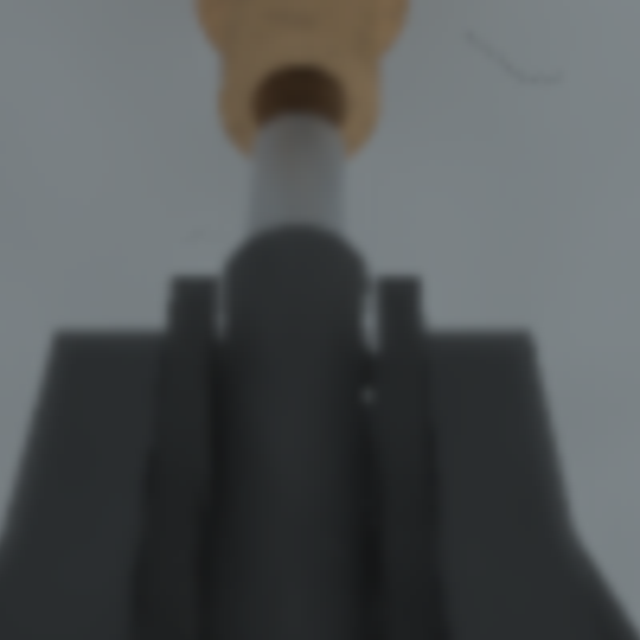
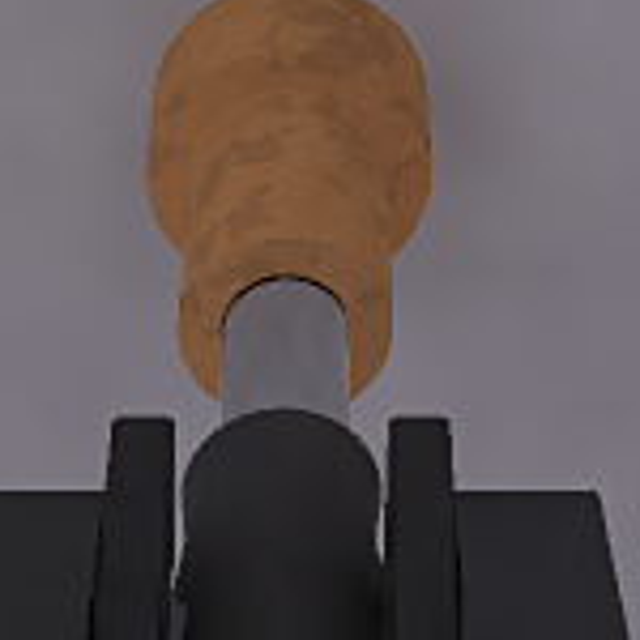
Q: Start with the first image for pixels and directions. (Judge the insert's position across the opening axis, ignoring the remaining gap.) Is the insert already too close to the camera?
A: No
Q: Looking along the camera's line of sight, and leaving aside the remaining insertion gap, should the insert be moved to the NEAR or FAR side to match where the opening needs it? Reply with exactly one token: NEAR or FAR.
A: NEAR
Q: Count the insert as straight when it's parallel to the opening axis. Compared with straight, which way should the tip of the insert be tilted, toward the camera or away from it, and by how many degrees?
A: Away from the camera, 2°
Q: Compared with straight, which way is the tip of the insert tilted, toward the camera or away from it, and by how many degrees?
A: Toward the camera, 2°
